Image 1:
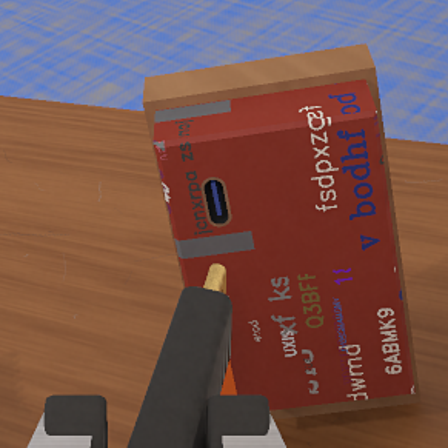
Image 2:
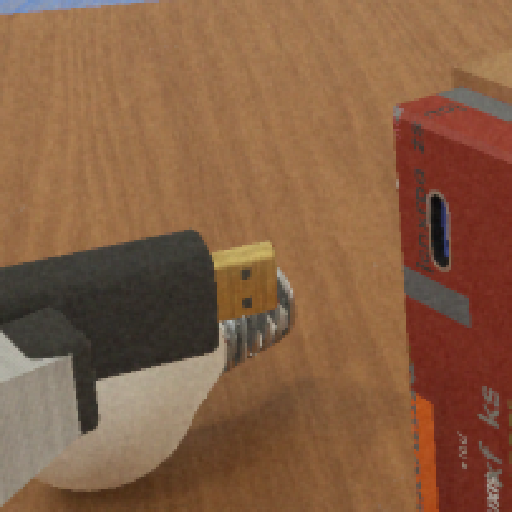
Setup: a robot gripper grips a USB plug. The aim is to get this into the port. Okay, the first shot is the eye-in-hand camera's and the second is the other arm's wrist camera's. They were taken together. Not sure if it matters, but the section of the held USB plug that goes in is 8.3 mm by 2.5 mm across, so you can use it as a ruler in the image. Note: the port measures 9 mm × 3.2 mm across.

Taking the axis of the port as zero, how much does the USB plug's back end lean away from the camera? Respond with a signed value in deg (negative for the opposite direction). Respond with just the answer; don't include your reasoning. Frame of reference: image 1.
+2
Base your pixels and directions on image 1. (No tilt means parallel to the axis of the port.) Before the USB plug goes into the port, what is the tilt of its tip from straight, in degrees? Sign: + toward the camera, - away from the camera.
+2°
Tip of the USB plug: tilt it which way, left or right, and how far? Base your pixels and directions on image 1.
14° to the left
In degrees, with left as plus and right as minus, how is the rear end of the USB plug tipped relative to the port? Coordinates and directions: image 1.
+14°
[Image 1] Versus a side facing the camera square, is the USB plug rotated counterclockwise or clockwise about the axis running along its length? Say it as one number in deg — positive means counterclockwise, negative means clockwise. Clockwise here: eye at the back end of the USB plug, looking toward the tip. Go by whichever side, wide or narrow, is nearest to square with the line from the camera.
+12
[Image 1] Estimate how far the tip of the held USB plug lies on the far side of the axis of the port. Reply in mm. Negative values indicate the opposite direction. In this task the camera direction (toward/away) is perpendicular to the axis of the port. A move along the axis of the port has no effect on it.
-1.6
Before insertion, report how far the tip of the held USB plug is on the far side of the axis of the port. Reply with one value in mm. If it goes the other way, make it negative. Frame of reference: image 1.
-1.6
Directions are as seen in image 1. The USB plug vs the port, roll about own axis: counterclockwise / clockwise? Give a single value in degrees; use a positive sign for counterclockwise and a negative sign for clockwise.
-11
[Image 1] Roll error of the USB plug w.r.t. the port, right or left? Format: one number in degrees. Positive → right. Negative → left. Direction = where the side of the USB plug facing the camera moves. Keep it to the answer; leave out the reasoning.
+11
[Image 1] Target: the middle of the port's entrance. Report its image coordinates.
(216, 202)
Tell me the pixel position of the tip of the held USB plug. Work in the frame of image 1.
(218, 284)
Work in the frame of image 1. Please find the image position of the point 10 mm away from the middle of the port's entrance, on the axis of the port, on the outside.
(218, 241)
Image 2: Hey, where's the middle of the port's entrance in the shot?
(439, 231)
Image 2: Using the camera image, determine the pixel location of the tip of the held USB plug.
(274, 274)
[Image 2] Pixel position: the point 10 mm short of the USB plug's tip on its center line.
(178, 296)
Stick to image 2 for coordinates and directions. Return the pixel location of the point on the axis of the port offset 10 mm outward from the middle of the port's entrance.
(366, 257)
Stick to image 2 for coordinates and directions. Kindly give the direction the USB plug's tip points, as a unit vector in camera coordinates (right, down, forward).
[0.87, -0.19, 0.46]
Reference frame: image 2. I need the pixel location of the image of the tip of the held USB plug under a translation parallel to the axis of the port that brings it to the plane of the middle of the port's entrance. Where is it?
(438, 218)
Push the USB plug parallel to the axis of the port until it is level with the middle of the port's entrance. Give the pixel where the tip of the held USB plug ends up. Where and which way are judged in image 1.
(214, 193)
